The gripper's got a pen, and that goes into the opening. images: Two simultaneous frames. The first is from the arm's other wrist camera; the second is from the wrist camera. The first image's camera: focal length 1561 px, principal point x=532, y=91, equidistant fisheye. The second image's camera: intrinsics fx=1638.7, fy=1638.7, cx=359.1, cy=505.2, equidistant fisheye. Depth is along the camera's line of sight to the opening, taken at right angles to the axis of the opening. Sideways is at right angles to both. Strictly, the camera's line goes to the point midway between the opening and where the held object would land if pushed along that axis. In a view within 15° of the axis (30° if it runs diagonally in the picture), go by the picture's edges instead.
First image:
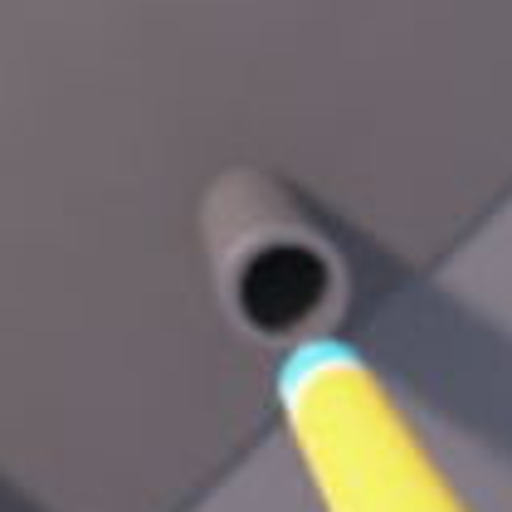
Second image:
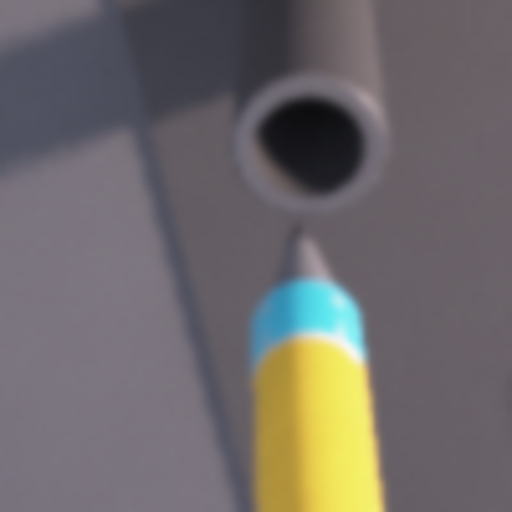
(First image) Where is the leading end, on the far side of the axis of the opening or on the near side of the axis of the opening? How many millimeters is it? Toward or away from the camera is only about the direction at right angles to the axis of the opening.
far side, 1.4 mm
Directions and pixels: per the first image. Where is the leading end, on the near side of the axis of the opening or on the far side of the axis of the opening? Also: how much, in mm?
far side, 1.4 mm
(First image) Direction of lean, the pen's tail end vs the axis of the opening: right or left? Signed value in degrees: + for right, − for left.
1
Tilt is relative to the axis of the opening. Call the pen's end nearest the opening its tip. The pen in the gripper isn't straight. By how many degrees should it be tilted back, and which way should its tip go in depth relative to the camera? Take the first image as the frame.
2°, tip toward the camera
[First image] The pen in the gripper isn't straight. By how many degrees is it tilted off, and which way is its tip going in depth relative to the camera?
2°, tip away from the camera
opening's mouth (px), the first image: x=286, y=290
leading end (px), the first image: x=304, y=346
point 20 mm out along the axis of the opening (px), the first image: x=304, y=329
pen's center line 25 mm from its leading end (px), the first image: x=335, y=401
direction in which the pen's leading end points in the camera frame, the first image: [-0.27, -0.08, 0.96]
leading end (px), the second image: x=298, y=226
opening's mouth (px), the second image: x=309, y=147
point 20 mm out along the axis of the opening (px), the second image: x=310, y=228
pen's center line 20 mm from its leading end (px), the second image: x=305, y=332
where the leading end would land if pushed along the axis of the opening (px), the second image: x=298, y=139
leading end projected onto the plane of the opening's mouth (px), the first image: x=285, y=302
